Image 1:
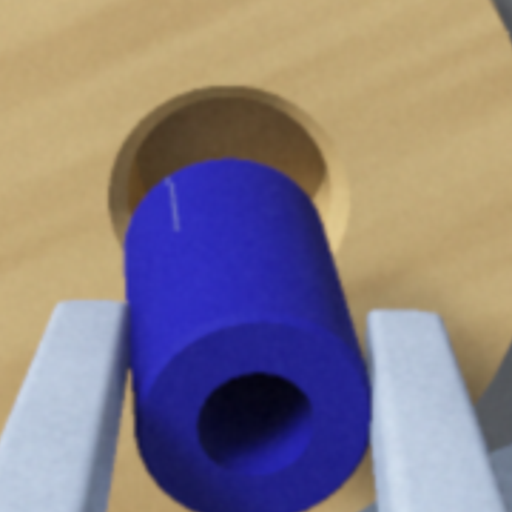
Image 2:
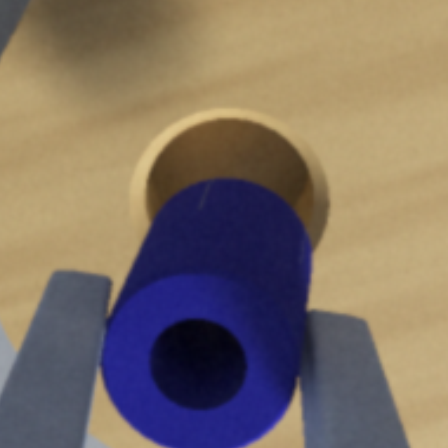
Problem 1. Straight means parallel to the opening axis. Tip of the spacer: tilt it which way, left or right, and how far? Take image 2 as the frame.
6° to the left
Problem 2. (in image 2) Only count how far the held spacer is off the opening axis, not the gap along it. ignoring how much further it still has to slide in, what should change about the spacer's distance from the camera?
make it closer
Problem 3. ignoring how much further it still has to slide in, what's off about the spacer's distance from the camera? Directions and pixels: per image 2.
it's too far
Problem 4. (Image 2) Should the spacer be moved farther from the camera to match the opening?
No
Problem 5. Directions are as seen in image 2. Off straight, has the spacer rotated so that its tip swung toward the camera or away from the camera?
Away from the camera
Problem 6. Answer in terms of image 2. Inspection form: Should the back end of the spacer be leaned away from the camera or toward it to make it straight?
The back end should be leaned 4° away from the camera.
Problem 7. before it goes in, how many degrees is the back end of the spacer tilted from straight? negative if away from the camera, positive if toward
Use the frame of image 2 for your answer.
+4°
